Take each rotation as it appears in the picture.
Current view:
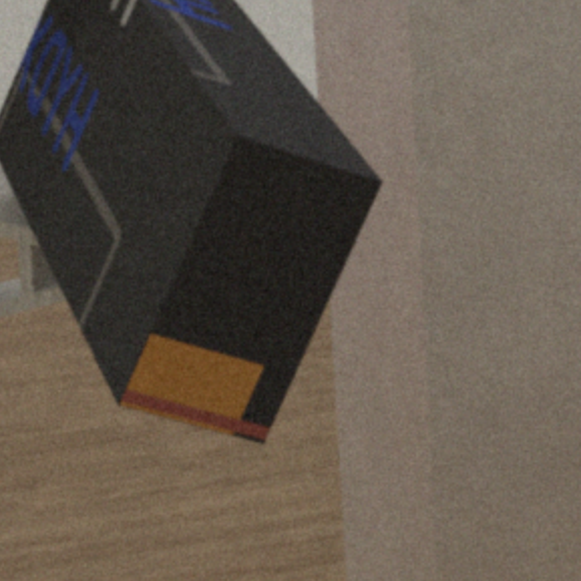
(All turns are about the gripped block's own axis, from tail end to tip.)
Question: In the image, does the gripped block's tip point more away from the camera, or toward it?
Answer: Toward

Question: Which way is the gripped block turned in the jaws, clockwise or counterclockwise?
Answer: Clockwise
